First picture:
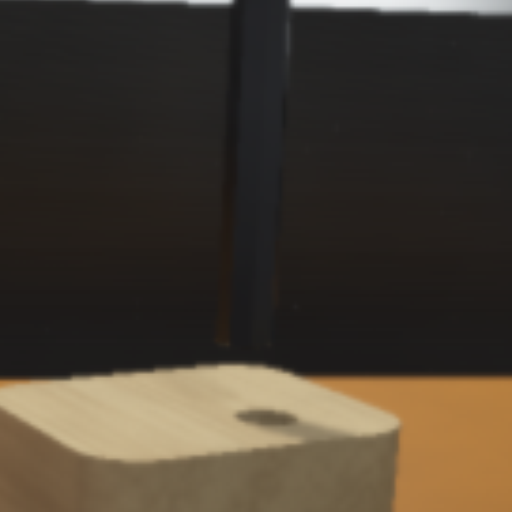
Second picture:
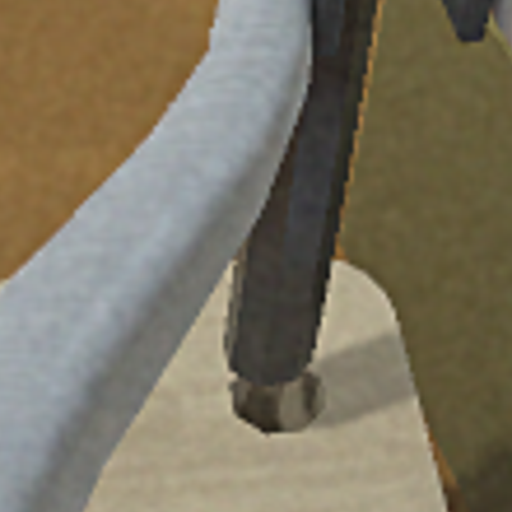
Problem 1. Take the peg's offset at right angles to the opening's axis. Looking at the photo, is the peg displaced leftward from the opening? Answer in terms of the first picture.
Yes
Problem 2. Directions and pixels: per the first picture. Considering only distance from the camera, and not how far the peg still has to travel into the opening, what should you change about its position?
Move it closer to the camera
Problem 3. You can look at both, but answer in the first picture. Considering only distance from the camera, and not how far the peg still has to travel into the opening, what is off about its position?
It is too far from the camera
